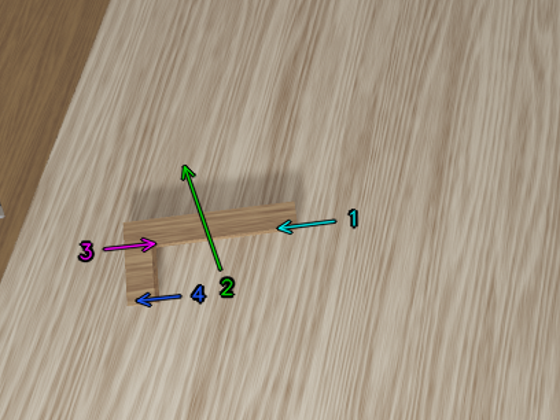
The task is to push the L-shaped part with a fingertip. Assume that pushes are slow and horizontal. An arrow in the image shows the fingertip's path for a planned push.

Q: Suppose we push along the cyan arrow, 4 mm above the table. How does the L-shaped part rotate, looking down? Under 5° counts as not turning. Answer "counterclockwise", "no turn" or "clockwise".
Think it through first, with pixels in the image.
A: The push goes from [334, 221] to [279, 228].
In the image, it goes mostly left.
The center of mass is at [195, 237].
The push's line passes through the center of mass.
Pushing left, through the center of mass, slides it with almost no turn.
Answer: no turn
